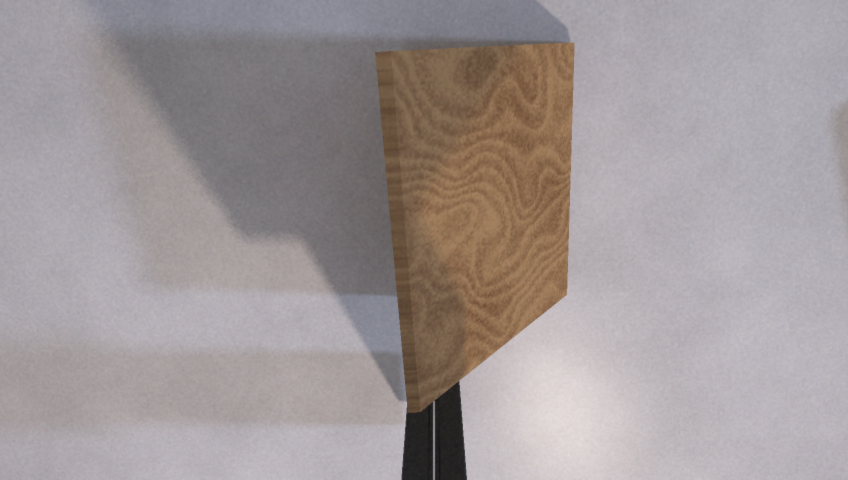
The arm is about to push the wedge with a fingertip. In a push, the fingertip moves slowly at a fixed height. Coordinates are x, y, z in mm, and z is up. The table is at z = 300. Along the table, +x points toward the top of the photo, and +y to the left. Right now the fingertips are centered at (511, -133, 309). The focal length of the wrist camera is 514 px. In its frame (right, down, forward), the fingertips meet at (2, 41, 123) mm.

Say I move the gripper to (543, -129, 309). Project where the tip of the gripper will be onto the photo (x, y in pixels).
(419, 289)

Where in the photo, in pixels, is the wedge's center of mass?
(468, 199)

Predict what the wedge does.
It slides, and turns clockwise by about 10° (seen from above).
